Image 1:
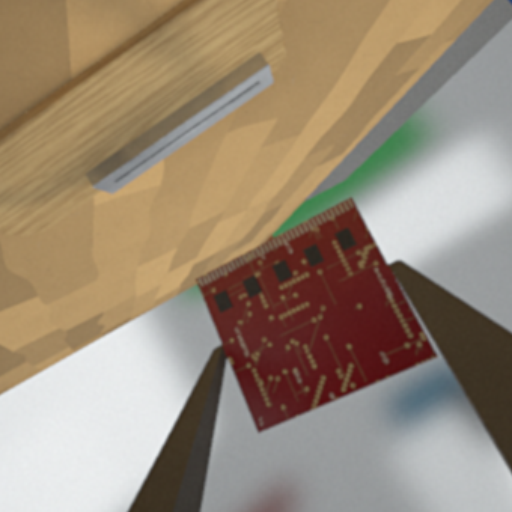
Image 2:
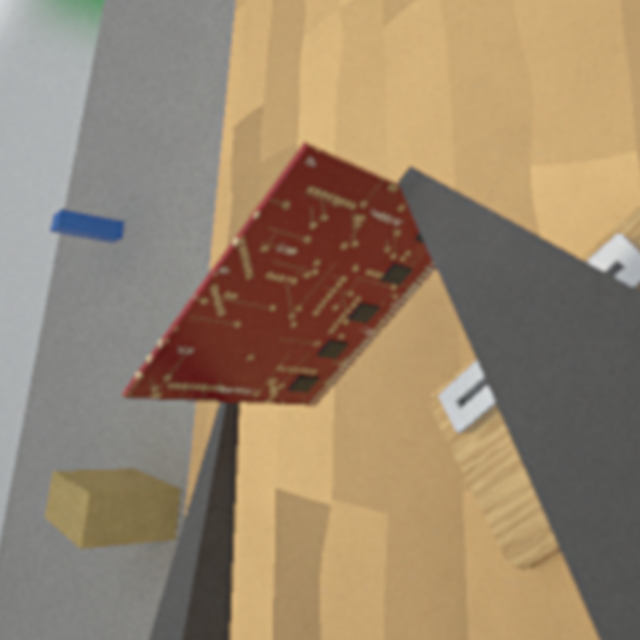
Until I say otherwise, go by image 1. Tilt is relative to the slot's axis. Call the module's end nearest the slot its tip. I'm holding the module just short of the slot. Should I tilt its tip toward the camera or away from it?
Toward the camera.

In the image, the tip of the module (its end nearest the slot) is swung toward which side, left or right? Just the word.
right

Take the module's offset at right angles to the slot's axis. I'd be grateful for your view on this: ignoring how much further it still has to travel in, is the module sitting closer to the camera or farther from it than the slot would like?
farther

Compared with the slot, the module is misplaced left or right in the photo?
Right

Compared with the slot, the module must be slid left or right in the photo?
Left

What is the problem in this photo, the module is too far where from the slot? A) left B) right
B
